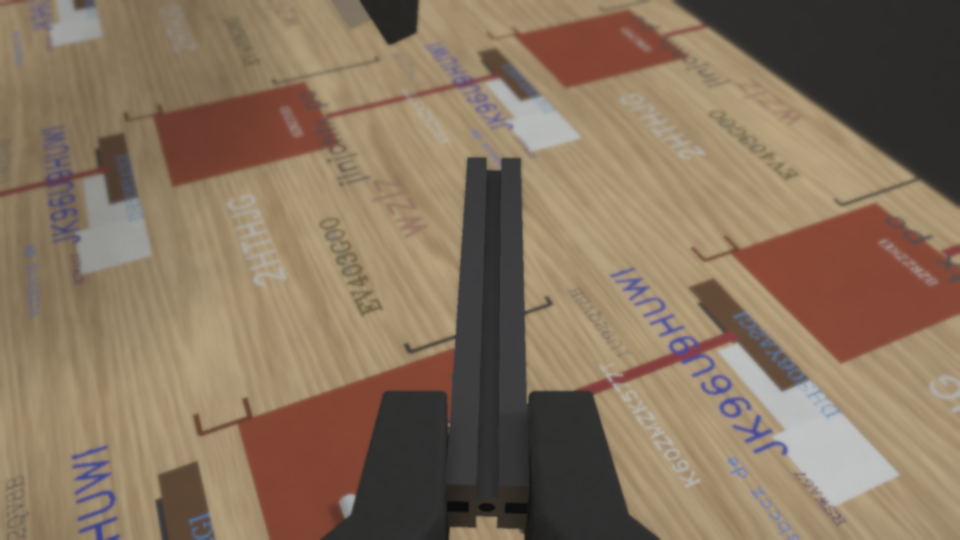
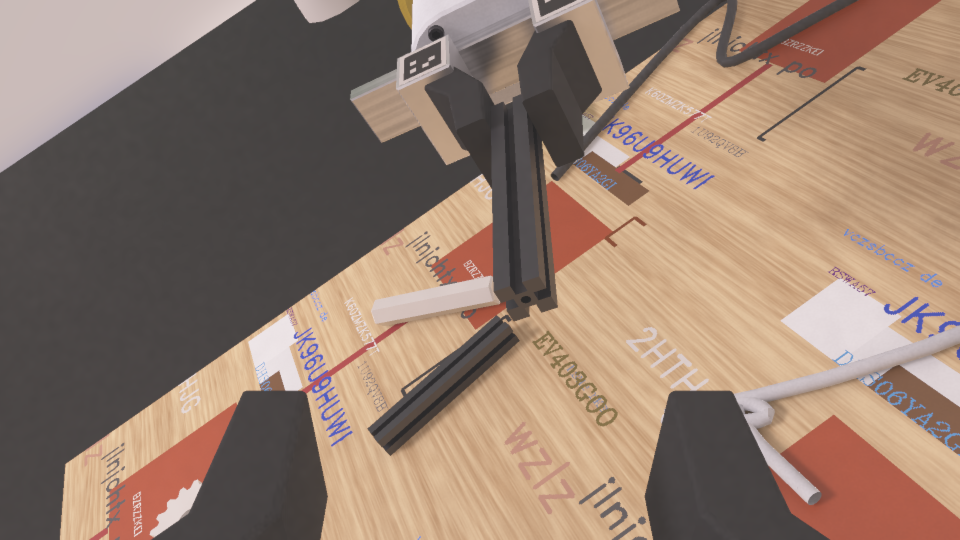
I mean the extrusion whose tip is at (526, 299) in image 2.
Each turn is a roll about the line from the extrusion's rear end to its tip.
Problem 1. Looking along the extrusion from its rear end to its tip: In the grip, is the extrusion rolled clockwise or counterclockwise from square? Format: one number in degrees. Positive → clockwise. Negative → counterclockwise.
0
